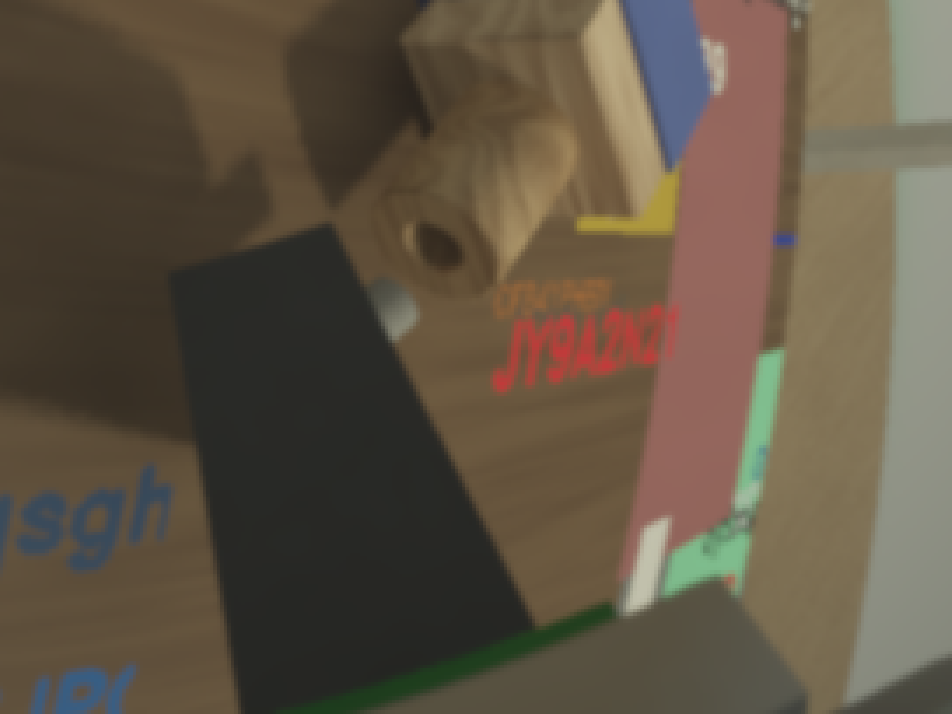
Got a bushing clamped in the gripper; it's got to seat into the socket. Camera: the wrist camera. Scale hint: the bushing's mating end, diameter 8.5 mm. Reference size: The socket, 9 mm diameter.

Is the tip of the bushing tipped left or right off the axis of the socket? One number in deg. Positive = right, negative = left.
10
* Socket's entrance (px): (433, 247)
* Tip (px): (393, 302)
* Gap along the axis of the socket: 11.2 mm
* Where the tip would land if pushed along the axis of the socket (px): (434, 248)
